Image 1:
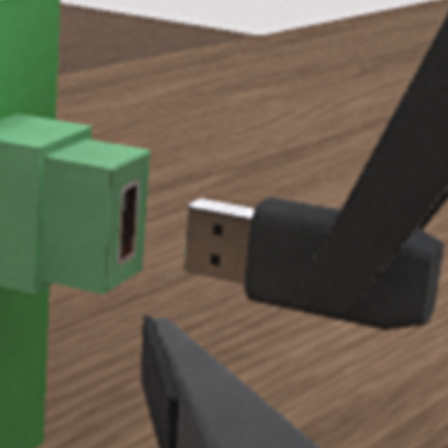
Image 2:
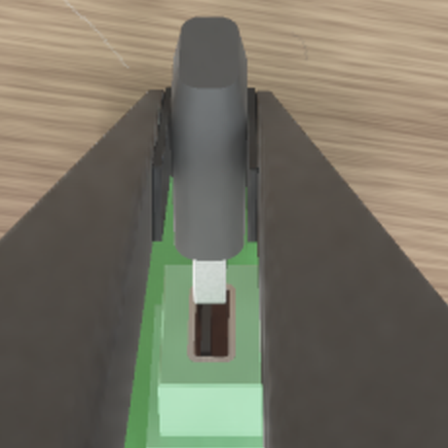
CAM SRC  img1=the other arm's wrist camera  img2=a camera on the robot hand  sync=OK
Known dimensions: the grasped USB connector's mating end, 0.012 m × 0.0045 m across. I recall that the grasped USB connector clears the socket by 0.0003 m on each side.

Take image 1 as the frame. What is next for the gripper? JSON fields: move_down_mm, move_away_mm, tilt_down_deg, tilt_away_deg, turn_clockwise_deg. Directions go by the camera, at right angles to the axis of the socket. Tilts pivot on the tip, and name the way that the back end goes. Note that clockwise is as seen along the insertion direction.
{"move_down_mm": -0.1, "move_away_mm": -0.2, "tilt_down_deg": 0, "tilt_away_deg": 0, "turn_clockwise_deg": 0}

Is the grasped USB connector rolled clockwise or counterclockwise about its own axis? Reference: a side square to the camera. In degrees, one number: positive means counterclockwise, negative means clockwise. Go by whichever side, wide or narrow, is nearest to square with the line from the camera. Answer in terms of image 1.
19
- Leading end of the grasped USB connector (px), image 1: [190, 235]
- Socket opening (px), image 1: [128, 222]
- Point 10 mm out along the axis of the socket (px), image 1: [180, 232]
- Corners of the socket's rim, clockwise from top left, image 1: [123, 190], [137, 184], [133, 252], [119, 260]
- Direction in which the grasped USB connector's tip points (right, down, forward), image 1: [-0.86, -0.22, 0.46]
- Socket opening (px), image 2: [212, 322]
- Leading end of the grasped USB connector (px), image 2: [210, 270]
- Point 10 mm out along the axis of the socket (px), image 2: [211, 279]
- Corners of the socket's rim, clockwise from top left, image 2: [196, 288], [229, 288], [228, 357], [193, 357]
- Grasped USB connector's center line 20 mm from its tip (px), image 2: [210, 174]
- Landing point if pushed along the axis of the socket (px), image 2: [211, 321]
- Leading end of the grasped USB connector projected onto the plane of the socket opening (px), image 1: [128, 222]

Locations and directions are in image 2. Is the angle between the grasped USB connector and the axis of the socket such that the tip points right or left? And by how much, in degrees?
0°
